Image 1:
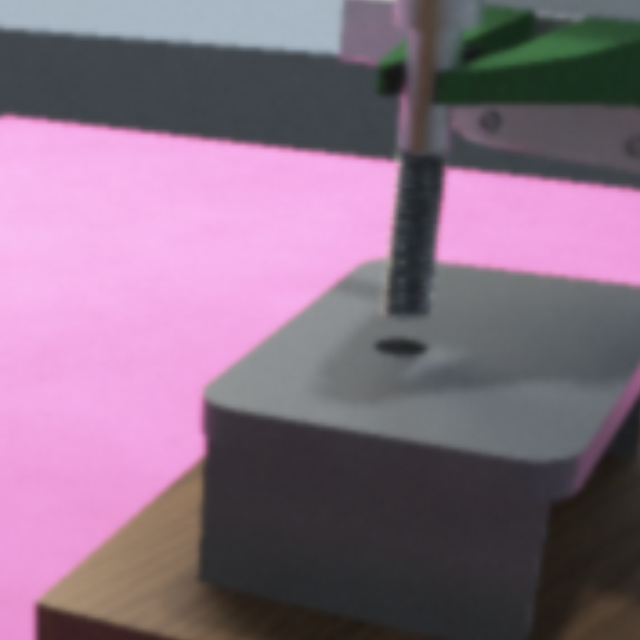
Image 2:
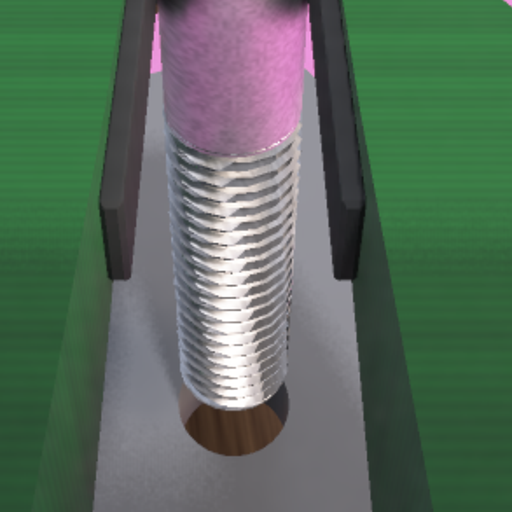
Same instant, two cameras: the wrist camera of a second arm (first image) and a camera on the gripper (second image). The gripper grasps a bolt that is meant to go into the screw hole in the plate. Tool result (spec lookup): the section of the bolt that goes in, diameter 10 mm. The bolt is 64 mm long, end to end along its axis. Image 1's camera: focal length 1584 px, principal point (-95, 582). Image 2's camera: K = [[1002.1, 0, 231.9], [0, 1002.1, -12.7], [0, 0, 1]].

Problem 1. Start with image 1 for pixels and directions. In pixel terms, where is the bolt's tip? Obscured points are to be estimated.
(405, 312)
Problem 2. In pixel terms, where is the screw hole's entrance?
(401, 347)
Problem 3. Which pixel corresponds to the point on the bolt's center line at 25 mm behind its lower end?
(419, 187)
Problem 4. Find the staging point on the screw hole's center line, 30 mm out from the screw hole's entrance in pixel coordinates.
(417, 198)
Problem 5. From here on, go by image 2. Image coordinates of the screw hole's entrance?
(233, 401)
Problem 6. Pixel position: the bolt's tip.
(233, 362)
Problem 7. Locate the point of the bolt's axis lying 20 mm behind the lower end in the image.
(233, 219)
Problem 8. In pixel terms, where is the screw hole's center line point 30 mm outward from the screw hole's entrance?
(234, 193)
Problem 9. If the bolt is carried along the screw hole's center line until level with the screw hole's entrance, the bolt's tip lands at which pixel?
(233, 403)
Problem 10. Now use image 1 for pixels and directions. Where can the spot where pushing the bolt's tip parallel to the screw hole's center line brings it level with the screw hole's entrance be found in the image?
(401, 346)
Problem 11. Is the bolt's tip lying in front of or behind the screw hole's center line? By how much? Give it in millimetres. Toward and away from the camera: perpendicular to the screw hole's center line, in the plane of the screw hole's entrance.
0.1 mm behind
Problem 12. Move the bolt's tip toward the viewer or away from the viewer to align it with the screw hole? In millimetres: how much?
0.1 mm toward
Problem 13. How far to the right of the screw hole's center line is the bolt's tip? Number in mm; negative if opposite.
+0.1
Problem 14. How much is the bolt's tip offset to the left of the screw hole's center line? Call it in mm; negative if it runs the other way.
-0.1
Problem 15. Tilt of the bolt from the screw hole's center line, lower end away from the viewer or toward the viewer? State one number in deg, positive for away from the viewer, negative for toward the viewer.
0
